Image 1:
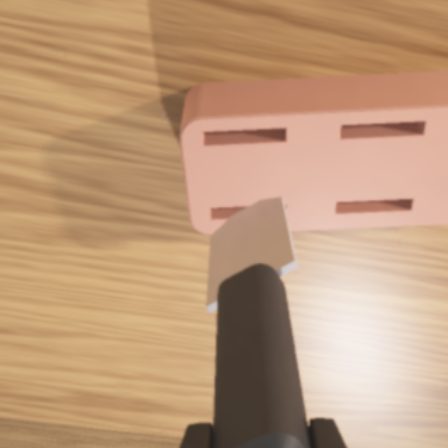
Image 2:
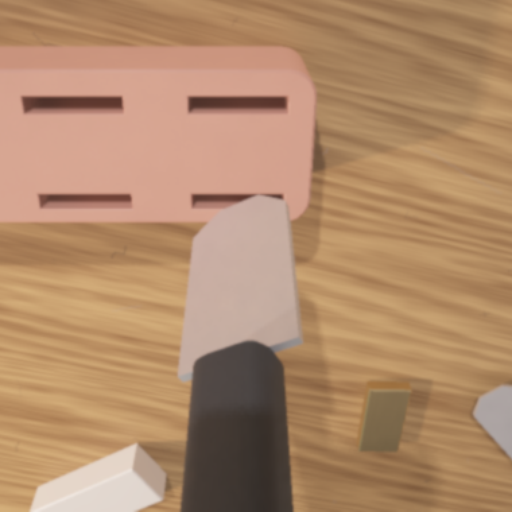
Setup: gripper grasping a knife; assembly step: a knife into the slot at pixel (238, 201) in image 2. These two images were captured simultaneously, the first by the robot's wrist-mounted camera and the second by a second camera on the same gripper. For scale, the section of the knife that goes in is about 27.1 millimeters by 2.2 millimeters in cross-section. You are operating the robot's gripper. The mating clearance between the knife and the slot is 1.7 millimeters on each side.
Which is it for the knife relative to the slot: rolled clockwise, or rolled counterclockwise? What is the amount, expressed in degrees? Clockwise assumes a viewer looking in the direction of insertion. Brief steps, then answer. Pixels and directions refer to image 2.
Across its leading end, its midline runs from (221, 211) to (259, 196)
Matched to the slot, that would run from (218, 203) to (261, 204)
So it's rolled about 28° counterclockwise
Answer: 28 deg counterclockwise
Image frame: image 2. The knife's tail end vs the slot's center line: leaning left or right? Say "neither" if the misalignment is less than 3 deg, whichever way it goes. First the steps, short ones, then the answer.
Leading end at (240, 204)
50 mm back along its center line: (238, 354)
If it were straight, that would be at (242, 324)
The difference has a component of 4.5 px left
At about 5.08 px/mm, that's 4.5 / 5.08 = 0.9 mm
Its tail end leans asin(0.9 / 50) = 1° that way, so its leading end points right
Answer: neither
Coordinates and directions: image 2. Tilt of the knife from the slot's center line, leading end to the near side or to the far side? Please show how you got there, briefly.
If it were straight, the knife would be seen about 28° from end-on
It's seen about 37° from end-on
Its tail end leans 37 - 28 = 9° to the far side, so its leading end points to the near side
Answer: Near side
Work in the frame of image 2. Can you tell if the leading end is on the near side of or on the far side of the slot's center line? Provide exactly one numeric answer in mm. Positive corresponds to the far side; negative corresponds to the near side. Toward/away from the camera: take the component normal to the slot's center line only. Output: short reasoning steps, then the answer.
Image 2: leading end at (240, 204), slot at (238, 201)
Image 1: leading end at (246, 209), slot at (244, 137)
Let g be the gap along the axis, d the offset away from image 2's camera, and s the offset to the right in image 2
s ≈ 0.6 mm
In image 2 it looks 0.7 mm out along the axis: 0.46 g + 0.89 d = 0.7
In image 1 it looks 24.1 mm out along the axis: 0.44 g - 0.9 d + 0.03 s = 24.1
Solving: g = 27.4 mm, d = -13.4 mm
Answer: -13.4
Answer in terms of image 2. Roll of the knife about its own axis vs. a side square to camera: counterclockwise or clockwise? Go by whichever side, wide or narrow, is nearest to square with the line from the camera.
Counterclockwise
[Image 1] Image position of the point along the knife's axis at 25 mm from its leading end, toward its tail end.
(248, 242)
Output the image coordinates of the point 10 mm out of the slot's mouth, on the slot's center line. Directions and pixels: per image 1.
(245, 149)
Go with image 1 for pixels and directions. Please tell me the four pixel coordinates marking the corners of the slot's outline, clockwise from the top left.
(202, 132), (286, 128), (286, 141), (203, 145)
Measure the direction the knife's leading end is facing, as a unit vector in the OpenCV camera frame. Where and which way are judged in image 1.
[-0.02, -0.49, 0.87]
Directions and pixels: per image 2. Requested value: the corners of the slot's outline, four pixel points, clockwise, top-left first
(191, 194), (284, 194), (284, 208), (191, 208)
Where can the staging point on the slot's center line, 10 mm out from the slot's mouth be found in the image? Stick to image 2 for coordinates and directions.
(238, 216)
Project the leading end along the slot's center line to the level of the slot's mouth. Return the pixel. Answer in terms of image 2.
(239, 164)
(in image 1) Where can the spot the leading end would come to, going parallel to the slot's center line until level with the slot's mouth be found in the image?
(245, 169)
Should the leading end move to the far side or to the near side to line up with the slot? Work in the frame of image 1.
Near side
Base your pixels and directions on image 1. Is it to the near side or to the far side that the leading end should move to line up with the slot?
Near side
